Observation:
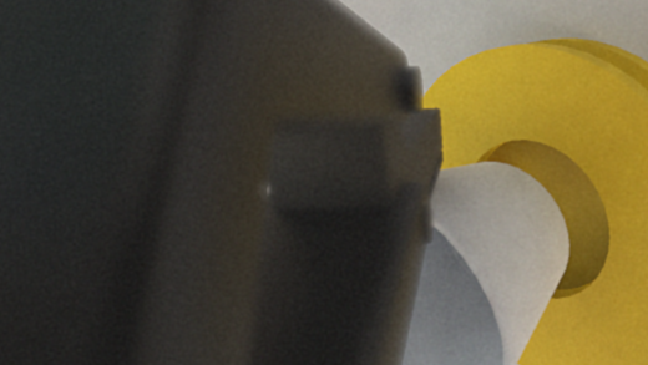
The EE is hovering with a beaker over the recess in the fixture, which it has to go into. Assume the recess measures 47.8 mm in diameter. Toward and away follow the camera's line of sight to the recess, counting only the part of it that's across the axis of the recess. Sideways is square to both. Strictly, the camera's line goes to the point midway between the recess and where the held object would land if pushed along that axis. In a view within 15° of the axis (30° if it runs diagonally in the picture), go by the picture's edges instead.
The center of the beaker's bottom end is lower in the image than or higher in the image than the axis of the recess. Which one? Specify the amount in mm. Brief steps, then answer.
Leading end at (501, 233), recess at (530, 223)
Gap along the axis ≈ 12.8 mm
Pushed straight in, it lands at (527, 216)
Its miss has a component of 7.0 px up in the image
Scale that way ≈ 3.53 px/mm
Offset = 7.0 / 3.53 = 2.0 mm
Answer: higher, 2.0 mm

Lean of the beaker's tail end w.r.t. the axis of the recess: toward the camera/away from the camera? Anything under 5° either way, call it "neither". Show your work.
Leading end at (501, 233)
30 mm back along its center line: (430, 285)
If it were straight, that would be at (423, 282)
The difference has a component of 3.5 px toward the camera
At about 2.77 px/mm, that's 3.5 / 2.77 = 1.3 mm
Its tail end leans asin(1.3 / 30) = 2° that way, so its leading end points away from the camera
Answer: neither

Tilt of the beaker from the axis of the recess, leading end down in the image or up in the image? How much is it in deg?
up, 3°
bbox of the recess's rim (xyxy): [465, 139, 609, 298]
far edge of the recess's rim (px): (481, 254)
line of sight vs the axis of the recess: 39°
